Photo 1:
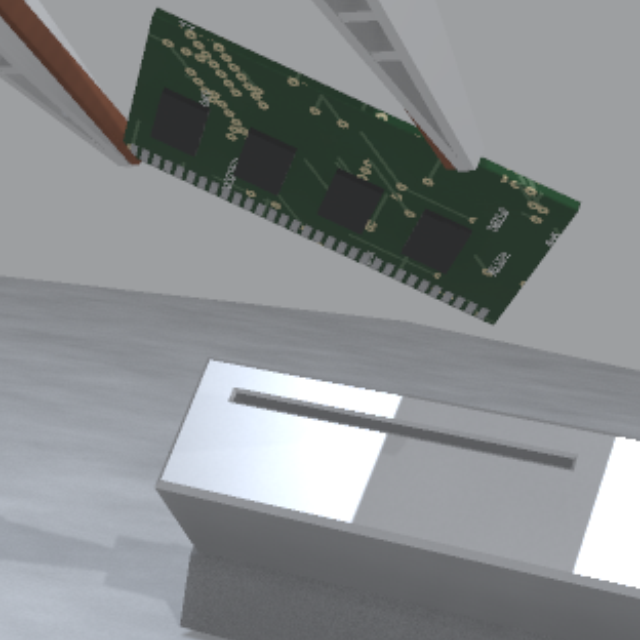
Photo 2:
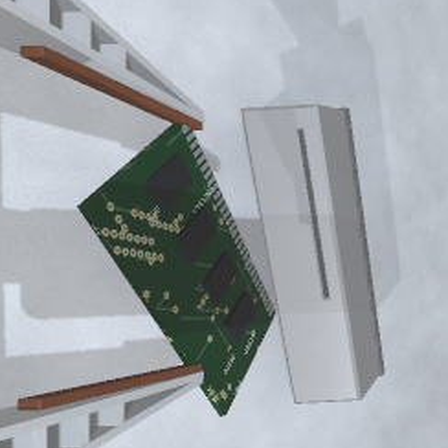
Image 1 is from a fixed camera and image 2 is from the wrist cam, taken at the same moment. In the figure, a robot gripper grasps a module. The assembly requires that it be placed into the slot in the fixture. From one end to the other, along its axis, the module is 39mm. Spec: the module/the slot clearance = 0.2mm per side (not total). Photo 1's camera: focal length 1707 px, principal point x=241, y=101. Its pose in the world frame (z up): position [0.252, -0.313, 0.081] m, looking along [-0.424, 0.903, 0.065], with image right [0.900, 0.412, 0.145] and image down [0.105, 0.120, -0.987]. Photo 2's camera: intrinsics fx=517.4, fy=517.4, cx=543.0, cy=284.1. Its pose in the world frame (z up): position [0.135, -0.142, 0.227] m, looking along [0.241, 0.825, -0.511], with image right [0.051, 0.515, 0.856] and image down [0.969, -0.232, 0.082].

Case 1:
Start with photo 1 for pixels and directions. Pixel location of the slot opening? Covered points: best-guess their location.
x=395, y=427

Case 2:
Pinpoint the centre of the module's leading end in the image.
x=307, y=234

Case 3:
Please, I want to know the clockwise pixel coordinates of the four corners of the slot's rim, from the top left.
x=239, y=391, x=568, y=456, x=565, y=465, x=236, y=400

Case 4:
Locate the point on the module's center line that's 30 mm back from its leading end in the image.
x=350, y=140

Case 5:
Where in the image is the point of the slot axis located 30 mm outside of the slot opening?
x=358, y=340

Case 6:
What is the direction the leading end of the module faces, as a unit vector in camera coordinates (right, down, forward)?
[-0.17, 0.51, 0.84]

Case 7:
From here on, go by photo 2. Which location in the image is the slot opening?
x=313, y=217

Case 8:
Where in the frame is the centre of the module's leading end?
x=235, y=229

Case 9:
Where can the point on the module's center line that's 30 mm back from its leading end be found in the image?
x=184, y=303

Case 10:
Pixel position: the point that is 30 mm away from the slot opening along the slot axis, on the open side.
x=275, y=227

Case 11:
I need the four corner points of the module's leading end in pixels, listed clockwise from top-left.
x=182, y=121, x=189, y=121, x=275, y=309, x=270, y=309

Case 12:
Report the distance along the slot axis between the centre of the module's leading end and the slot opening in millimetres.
56.8 mm

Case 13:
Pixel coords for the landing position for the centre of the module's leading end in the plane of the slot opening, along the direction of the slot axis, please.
x=318, y=208

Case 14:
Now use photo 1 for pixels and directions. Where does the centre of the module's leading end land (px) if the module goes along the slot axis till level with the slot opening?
x=383, y=411

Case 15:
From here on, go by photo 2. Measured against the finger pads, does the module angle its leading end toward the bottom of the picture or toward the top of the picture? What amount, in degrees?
Up, 42°

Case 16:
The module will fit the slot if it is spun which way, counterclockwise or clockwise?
counterclockwise

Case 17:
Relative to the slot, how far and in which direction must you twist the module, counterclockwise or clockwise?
Twist it 3° counterclockwise.

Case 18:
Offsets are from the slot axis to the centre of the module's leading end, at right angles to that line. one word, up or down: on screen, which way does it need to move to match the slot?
down

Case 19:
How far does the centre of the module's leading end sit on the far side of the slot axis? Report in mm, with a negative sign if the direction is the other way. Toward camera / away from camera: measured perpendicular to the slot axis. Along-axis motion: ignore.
-3.2

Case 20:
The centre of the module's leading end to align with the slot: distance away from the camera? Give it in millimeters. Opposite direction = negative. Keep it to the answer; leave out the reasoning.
3.2

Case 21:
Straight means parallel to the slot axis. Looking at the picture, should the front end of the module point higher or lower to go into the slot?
lower

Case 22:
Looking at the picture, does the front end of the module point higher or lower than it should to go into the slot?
higher
